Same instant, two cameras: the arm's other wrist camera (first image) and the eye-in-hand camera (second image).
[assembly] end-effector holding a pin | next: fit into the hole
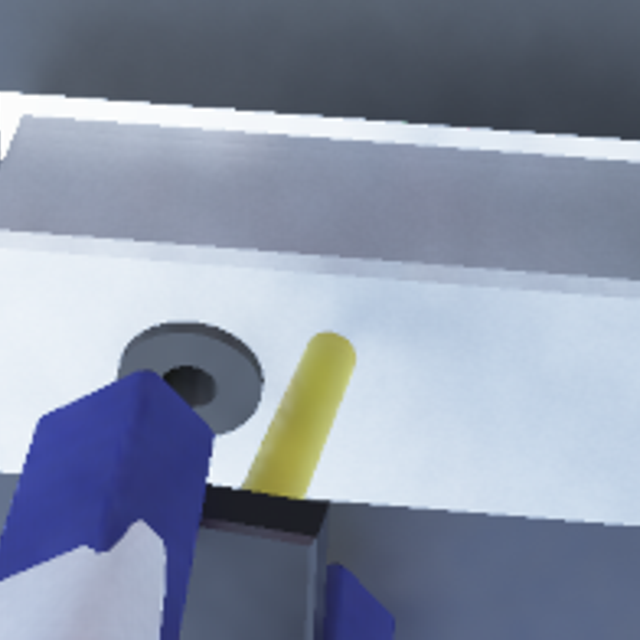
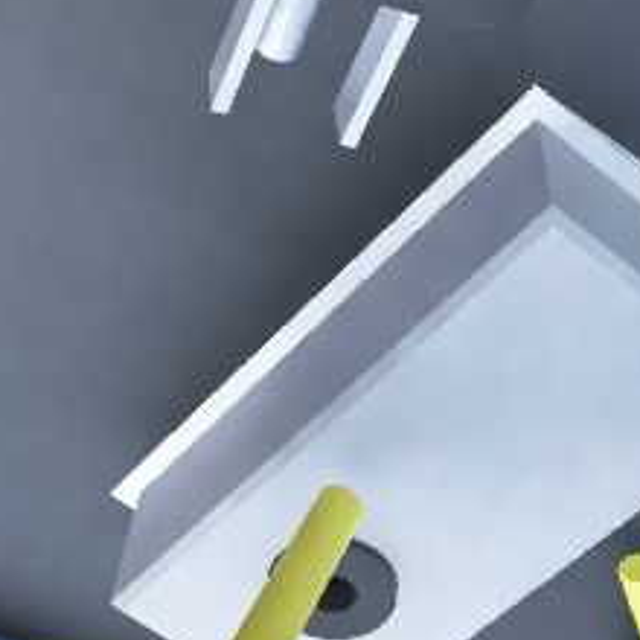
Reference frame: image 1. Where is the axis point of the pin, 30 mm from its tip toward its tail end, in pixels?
(253, 538)
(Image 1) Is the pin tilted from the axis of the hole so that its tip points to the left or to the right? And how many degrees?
Right, 10°
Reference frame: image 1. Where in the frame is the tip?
(331, 354)
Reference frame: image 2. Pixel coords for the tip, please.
(342, 502)
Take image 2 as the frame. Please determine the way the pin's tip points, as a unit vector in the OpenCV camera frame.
[0.37, -0.38, 0.85]
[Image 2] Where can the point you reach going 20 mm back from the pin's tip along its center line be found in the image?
(270, 630)
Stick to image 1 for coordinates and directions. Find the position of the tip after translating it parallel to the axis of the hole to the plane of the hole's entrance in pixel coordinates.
(334, 323)
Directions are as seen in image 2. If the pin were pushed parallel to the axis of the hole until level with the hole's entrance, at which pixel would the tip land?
(344, 475)
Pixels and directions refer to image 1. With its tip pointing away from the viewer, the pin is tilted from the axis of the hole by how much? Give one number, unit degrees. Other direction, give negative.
15
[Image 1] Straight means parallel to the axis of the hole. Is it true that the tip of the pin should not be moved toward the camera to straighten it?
No
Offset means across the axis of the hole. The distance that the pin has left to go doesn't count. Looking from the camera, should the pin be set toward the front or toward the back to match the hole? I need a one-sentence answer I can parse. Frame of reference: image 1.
It should be set toward the back.
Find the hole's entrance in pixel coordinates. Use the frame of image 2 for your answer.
(331, 594)
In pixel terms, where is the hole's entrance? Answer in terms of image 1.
(188, 386)
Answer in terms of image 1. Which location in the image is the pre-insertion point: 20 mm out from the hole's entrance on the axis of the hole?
(155, 547)
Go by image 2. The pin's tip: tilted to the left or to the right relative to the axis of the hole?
Right
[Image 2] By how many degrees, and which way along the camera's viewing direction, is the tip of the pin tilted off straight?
2° away from the camera
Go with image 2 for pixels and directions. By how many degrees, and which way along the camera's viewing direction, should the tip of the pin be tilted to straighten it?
2° toward the camera
